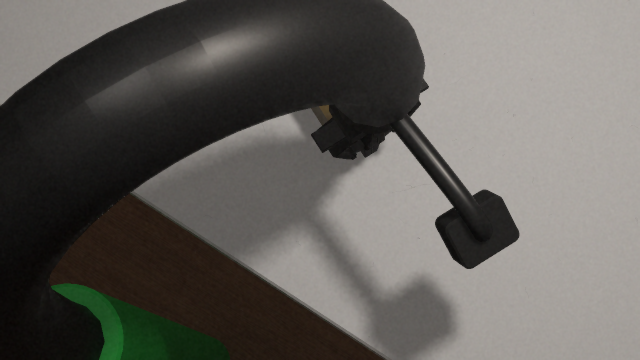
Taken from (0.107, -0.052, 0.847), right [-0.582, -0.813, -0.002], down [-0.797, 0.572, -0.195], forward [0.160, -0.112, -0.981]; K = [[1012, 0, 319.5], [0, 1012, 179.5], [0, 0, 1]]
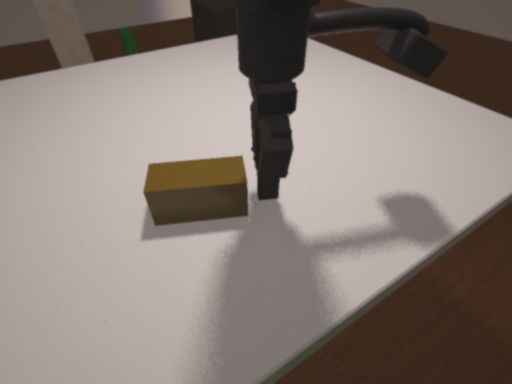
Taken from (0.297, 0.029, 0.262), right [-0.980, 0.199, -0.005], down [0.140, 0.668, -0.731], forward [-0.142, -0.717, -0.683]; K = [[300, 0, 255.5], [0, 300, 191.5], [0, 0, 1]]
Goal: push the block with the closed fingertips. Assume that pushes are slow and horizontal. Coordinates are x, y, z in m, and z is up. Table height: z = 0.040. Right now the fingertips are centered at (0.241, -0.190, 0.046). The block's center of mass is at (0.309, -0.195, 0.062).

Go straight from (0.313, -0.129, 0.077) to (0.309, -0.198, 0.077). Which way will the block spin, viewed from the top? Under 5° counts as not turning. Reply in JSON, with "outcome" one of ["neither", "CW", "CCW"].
{"outcome": "neither"}
